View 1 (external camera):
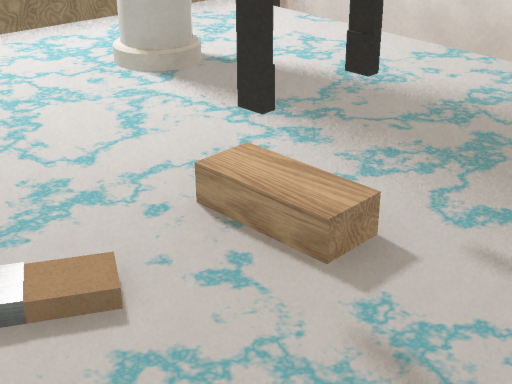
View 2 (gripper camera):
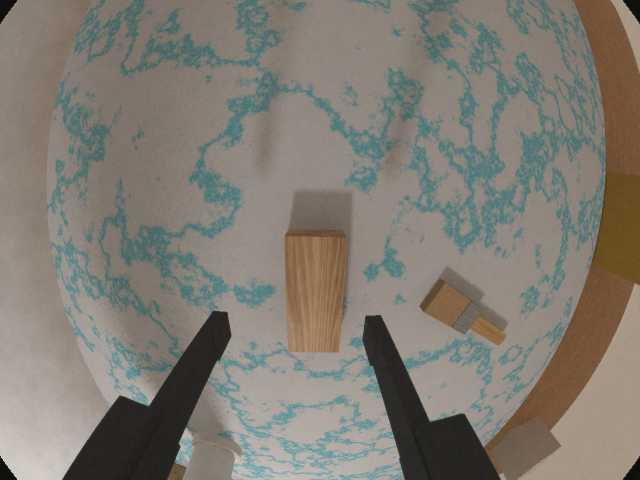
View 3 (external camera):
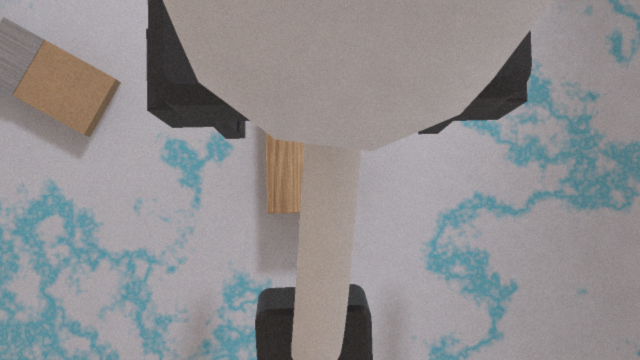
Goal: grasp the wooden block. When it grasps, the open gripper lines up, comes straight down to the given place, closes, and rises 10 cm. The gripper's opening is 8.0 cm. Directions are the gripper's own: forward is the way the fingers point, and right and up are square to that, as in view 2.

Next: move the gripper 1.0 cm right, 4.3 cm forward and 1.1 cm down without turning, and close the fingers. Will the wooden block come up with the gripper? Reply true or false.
false

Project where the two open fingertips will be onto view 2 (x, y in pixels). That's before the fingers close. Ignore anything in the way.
(260, 307) and (364, 308)

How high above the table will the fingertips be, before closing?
3.7 cm

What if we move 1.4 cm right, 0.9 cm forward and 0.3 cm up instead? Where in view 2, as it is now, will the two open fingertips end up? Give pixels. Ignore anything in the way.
(254, 313) and (382, 314)

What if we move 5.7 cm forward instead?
(251, 285) and (350, 287)
